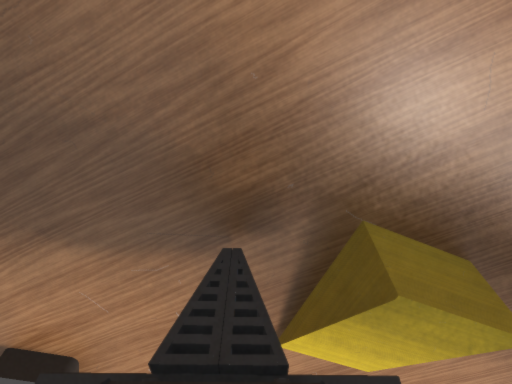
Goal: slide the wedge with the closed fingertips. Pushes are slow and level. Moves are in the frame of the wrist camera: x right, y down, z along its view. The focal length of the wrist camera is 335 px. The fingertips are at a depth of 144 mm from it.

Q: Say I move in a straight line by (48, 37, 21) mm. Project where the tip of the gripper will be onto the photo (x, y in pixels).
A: (332, 323)

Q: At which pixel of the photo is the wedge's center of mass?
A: (389, 311)

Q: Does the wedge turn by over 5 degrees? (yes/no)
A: yes

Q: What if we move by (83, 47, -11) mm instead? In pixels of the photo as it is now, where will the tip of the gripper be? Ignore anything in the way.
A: (440, 379)
